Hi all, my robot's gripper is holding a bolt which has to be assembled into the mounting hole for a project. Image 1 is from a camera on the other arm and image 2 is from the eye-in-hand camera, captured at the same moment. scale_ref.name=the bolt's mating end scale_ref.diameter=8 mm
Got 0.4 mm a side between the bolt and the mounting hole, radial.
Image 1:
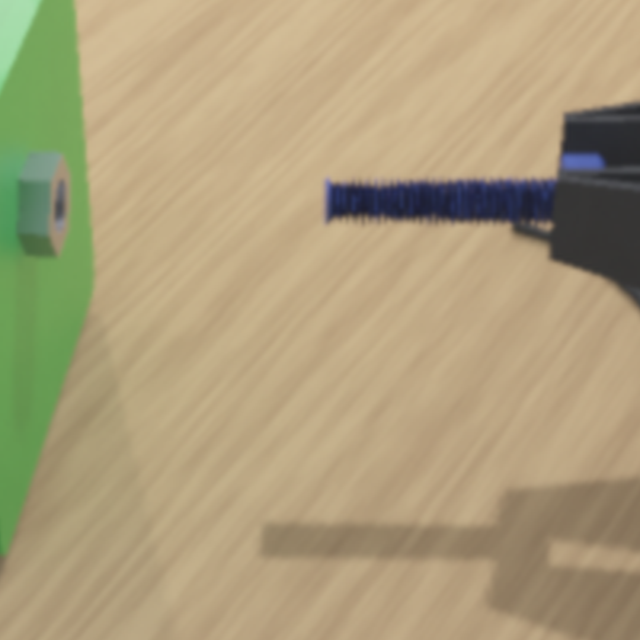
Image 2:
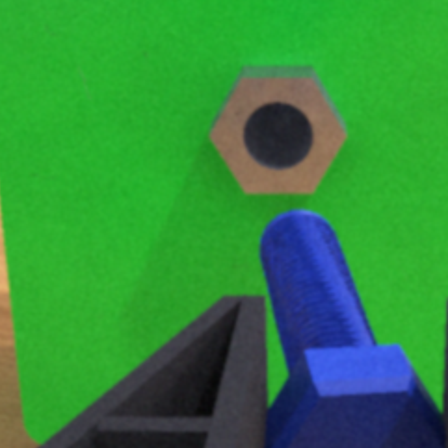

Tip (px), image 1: x=325, y=201
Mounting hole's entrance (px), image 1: x=60, y=205
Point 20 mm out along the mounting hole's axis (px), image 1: x=181, y=212
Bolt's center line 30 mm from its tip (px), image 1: x=518, y=201
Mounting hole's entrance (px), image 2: x=278, y=136
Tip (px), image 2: x=298, y=246
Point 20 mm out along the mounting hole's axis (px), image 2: x=276, y=188
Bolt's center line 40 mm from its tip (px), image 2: x=357, y=440
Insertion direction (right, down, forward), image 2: [-0.06, -0.47, 0.88]
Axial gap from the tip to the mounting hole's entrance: 42.8 mm
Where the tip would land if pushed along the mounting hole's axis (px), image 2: x=296, y=121
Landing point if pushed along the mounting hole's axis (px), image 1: x=62, y=188

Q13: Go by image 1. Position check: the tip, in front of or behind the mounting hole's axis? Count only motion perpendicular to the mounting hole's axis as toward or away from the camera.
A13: Behind

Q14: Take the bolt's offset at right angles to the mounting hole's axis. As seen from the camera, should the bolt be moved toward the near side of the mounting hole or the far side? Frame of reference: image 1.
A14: near

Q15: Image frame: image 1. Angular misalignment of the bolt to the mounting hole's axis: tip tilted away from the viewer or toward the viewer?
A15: Toward

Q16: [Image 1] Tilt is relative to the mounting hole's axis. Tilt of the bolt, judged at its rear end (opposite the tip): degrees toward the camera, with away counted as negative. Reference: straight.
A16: -6°

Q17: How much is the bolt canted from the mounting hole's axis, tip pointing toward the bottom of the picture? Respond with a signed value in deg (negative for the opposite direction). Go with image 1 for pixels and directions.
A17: 3
